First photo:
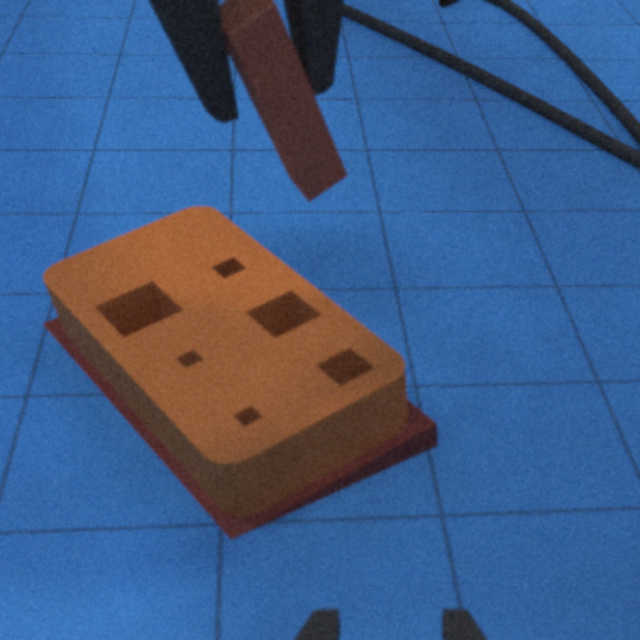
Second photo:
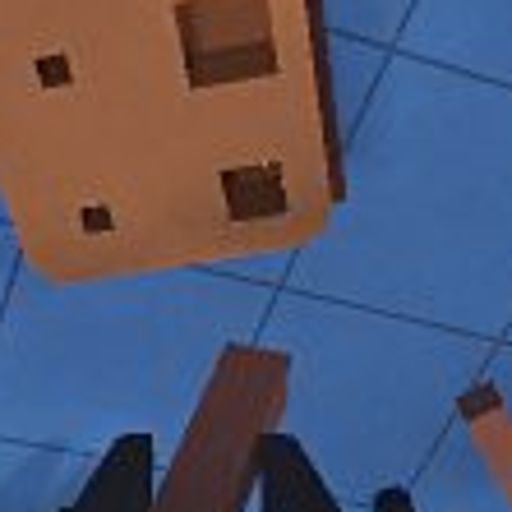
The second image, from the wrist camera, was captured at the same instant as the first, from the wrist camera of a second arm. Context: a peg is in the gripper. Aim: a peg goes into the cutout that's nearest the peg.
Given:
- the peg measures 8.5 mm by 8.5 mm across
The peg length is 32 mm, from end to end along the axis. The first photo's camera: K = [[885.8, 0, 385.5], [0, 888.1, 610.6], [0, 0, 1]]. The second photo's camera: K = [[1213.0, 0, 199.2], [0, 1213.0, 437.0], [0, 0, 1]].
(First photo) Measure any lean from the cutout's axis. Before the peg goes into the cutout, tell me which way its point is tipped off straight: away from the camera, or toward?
Away

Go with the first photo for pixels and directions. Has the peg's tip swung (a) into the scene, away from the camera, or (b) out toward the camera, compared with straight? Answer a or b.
a

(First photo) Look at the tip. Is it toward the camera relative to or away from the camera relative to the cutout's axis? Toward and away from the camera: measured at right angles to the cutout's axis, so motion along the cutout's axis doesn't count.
toward

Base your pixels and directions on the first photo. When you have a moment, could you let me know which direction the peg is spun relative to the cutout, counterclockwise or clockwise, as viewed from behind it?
Clockwise

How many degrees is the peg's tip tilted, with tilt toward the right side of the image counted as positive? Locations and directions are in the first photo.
16°

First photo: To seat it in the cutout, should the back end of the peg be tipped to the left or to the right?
right
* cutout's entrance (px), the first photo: x=345, y=365
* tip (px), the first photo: x=319, y=178
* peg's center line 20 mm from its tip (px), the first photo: x=273, y=79
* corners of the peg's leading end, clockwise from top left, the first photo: x=290, y=180, x=328, y=153, x=348, y=176, x=309, y=203
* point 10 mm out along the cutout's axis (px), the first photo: x=340, y=327
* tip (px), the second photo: x=258, y=369
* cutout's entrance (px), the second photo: x=254, y=193
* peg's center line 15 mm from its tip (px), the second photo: x=224, y=449
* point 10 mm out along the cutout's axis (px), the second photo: x=257, y=227
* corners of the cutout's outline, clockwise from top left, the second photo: x=219, y=171, x=280, y=161, x=288, y=213, x=230, y=223
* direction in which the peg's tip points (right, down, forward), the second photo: [0.31, -0.69, 0.65]
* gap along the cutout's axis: 42.9 mm
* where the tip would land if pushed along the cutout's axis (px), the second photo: x=247, y=198
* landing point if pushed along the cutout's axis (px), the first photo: x=342, y=369
